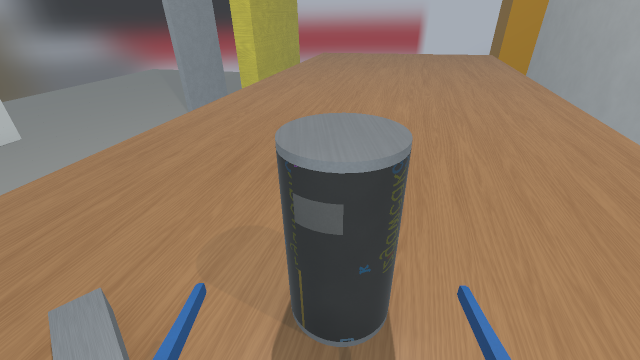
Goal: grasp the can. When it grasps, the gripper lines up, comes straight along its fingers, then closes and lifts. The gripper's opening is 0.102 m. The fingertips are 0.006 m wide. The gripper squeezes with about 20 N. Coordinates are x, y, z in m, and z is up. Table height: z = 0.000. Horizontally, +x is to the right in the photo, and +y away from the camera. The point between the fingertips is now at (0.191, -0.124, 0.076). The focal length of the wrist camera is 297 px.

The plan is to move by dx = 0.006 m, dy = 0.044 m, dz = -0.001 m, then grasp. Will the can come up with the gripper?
Yes.

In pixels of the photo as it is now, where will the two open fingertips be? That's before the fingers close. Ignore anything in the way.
(244, 222) and (435, 222)

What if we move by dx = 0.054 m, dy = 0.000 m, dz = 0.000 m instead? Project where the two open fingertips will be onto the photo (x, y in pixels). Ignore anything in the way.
(337, 285) and (595, 288)

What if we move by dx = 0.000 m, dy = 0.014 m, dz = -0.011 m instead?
(220, 278) and (440, 280)

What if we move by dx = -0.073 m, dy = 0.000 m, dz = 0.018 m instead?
(5, 256) and (271, 258)

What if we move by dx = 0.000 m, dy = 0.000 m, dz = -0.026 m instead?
(217, 326) and (445, 330)

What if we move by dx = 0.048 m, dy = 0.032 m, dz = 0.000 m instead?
(321, 235) and (530, 236)

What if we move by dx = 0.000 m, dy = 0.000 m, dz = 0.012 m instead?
(199, 265) and (465, 267)

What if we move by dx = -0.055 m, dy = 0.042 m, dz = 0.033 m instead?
(106, 169) and (319, 168)

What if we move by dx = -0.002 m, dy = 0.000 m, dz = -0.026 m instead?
(213, 327) and (442, 330)
